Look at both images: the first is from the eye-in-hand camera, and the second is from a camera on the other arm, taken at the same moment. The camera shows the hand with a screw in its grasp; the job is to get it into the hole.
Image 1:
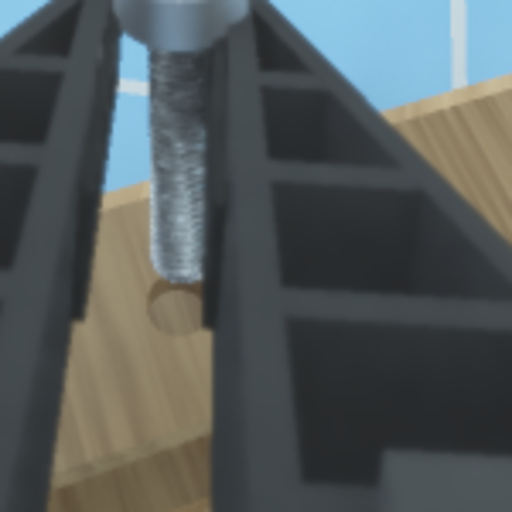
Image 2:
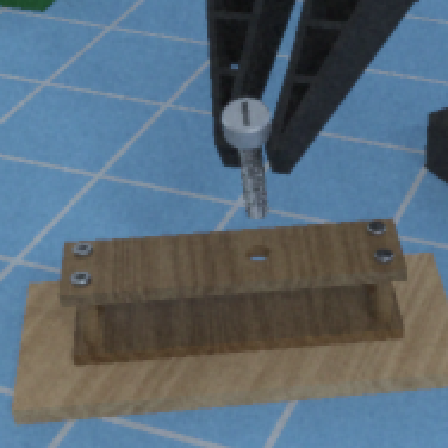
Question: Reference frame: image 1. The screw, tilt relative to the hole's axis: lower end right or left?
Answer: Right
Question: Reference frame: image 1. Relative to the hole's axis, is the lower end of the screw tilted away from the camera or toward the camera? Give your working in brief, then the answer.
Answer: Lower end at (182, 259)
20 mm back along its center line: (181, 92)
If it were straight, that would be at (192, 141)
The difference has a component of 53.1 px away from the camera
At about 9.98 px/mm, that's 53.1 / 9.98 = 5.3 mm
Its upper end leans asin(5.3 / 20) = 15° that way, so its lower end points toward the camera
Answer: Toward
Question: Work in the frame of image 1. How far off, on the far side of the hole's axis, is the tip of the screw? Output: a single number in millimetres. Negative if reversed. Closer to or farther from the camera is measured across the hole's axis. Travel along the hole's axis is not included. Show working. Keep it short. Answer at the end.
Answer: Image 1: lower end at (182, 259), hole at (179, 304)
Image 2: lower end at (257, 211), hole at (257, 252)
Let g be the gap along the axis, d the offset away from image 1's camera, and s the offset to the right in image 1
s ≈ 0.0 mm
In image 1 it looks 3.9 mm out along the axis: 0.45 g + 0.9 d = 3.9
In image 2 it looks 10.6 mm out along the axis: 0.81 g - 0.54 d + 0.21 s = 10.6
Solving: g = 12.0 mm, d = -1.7 mm
Answer: -1.7
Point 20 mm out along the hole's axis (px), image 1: (187, 198)
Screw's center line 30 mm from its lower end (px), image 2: (247, 128)
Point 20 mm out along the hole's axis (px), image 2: (253, 188)
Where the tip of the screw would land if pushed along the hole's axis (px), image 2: (259, 249)
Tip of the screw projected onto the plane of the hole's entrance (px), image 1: (178, 319)
